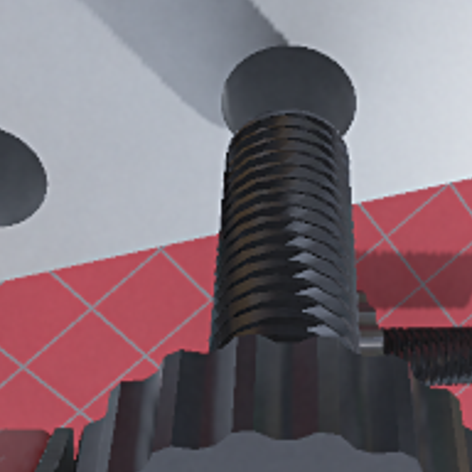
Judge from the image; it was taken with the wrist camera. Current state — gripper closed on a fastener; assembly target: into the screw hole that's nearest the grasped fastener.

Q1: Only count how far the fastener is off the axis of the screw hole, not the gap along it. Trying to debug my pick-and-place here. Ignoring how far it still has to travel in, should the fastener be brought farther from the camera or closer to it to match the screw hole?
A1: Closer

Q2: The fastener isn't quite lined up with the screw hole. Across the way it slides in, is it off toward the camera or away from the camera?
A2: away
